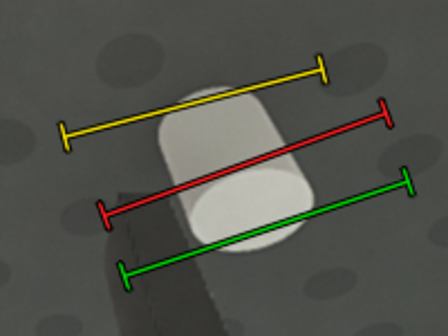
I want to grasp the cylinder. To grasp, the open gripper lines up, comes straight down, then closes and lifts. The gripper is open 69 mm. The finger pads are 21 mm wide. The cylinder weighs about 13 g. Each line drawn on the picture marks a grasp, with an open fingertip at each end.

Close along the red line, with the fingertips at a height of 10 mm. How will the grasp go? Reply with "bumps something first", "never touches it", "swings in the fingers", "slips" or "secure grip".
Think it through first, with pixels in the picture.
Open fingertips: (104, 215) and (385, 113)
Way in: clear.
The fingers overlap it by 19 mm from their tips.
Width at the pads: 25 mm
Once gripped, the pads press on it head-on.
Weight: about 13 g
Center of mass: (229, 167), 5 mm horizontally from the middle of where it's gripped
The pads can hold that.
Answer: secure grip
